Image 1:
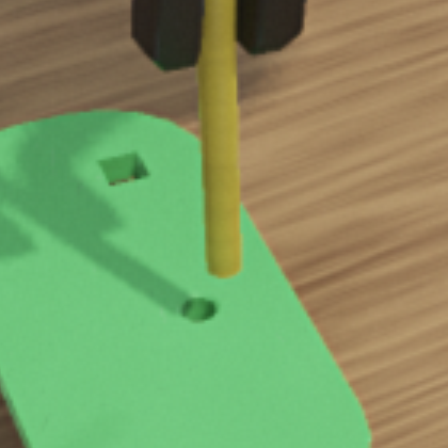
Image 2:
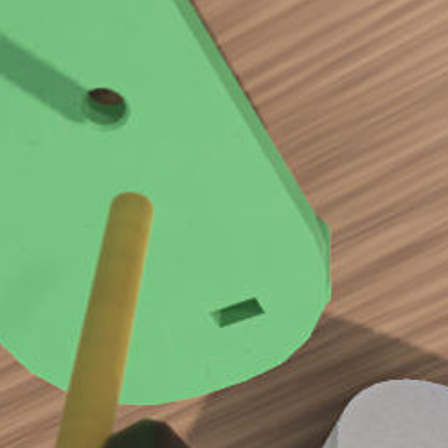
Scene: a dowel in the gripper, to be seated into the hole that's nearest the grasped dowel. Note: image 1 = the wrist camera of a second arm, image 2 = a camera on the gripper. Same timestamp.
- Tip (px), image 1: (223, 266)
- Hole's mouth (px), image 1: (198, 306)
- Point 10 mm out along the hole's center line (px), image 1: (195, 241)
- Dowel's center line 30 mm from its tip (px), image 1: (215, 34)
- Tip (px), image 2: (131, 209)
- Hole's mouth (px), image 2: (102, 109)
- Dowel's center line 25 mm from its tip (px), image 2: (91, 403)
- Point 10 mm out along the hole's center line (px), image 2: (88, 170)
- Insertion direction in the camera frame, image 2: [0.04, -0.55, 0.83]
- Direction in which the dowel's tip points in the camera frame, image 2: [0.05, -0.54, 0.84]
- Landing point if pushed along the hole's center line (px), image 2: (143, 145)
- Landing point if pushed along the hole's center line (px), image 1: (225, 332)
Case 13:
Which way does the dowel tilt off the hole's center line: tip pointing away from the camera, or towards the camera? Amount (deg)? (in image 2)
Away, 1 degree
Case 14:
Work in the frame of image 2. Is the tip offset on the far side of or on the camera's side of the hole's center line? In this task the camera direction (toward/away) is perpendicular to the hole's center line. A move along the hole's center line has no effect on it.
Far side
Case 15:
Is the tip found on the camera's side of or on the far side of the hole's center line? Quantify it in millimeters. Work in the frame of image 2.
Far side, 3.4 mm
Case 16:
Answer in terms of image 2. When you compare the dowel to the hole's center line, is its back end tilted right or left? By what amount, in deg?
Left, 1 degree
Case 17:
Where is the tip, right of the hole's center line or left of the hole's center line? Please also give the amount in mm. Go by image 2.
Right, 4.6 mm
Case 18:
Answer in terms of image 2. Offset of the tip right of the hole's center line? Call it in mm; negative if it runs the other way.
4.6
